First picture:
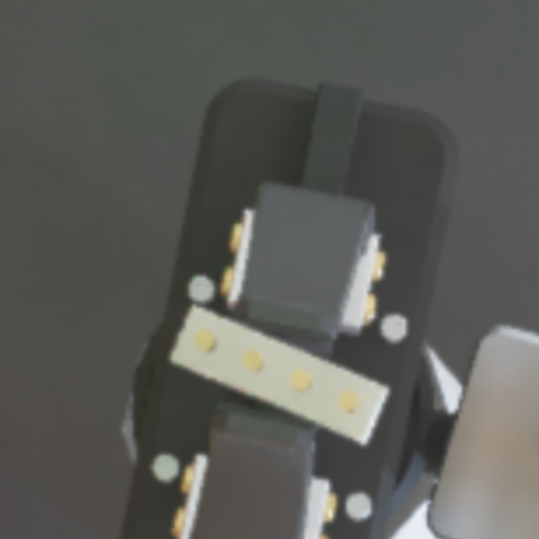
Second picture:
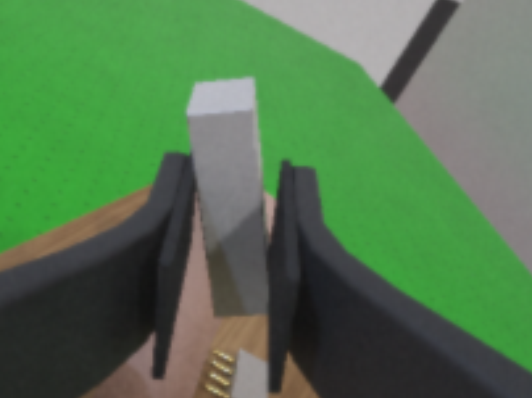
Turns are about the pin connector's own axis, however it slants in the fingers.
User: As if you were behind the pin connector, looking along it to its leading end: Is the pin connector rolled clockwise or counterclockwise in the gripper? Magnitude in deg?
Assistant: counterclockwise, 12°
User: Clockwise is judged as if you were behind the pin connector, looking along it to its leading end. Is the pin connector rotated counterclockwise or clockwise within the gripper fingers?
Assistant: counterclockwise
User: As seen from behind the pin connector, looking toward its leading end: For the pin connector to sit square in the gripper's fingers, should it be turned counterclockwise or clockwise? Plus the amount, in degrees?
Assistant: clockwise, 12°
